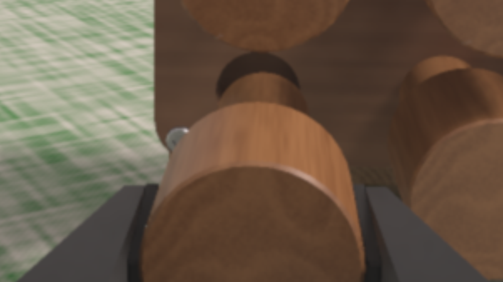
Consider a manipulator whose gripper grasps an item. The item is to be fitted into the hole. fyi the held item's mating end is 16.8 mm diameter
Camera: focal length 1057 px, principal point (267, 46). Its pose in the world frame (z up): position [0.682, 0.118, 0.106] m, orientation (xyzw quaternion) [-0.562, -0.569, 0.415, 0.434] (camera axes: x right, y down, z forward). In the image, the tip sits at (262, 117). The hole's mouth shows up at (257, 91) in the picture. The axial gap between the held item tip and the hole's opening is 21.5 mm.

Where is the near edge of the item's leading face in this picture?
(262, 72)
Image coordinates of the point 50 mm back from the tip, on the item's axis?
(255, 221)
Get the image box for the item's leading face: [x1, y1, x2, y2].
[217, 73, 308, 161]
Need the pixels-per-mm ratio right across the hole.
5.0
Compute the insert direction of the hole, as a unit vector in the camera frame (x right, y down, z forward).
[-0.01, -0.28, 0.96]
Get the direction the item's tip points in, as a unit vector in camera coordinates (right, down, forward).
[0.02, -0.21, 0.98]
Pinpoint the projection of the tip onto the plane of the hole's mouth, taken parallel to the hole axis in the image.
(262, 80)
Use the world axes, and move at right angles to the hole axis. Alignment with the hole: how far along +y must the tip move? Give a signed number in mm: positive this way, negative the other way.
-1
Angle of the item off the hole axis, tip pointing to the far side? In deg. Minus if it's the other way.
4
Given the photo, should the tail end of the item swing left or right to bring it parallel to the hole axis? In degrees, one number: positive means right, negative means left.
1
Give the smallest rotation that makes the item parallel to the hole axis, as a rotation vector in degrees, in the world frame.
[0, 4, 2]
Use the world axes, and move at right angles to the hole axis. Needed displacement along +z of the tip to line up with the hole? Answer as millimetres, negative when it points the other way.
-2
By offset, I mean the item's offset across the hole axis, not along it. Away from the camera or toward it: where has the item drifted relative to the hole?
Toward it
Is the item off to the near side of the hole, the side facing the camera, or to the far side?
near
